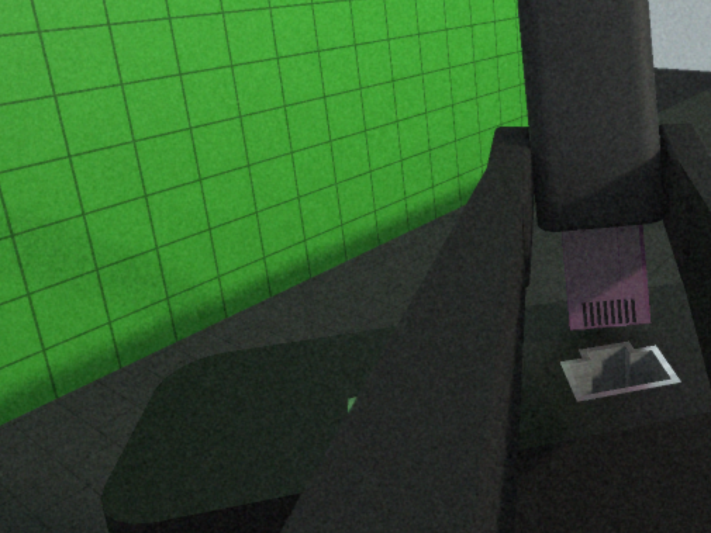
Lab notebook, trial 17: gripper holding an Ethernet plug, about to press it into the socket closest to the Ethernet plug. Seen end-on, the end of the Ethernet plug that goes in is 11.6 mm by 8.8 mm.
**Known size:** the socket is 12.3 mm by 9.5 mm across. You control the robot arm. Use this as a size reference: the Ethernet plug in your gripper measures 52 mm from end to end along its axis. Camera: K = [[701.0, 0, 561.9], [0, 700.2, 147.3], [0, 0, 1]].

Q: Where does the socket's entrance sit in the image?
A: (618, 372)
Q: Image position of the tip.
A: (609, 320)
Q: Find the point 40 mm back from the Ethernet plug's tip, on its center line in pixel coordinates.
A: (586, 49)
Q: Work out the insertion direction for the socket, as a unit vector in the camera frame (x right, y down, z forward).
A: [0.04, 0.96, 0.28]
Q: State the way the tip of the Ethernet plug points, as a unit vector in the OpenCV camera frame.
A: [0.09, 0.99, 0.07]
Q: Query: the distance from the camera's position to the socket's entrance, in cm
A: 10.0 cm
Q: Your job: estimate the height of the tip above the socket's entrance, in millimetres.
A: 2.5 mm
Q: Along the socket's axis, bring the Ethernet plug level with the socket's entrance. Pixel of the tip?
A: (609, 335)
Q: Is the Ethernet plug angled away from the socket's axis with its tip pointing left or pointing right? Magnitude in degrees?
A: Right, 3.6°
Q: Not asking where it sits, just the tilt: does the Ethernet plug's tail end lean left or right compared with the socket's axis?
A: Left
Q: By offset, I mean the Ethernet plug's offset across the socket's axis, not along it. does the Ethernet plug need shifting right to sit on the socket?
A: yes
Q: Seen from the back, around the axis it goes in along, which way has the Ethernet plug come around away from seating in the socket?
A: Clockwise
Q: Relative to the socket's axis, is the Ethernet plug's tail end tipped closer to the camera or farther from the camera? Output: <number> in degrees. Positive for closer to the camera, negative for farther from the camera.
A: -11.7
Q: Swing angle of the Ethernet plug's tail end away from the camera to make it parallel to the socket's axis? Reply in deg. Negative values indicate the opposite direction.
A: -11.7
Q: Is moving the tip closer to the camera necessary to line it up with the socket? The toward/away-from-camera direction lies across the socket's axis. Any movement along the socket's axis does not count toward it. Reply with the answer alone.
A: Yes
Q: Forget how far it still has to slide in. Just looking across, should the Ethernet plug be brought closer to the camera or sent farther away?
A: closer
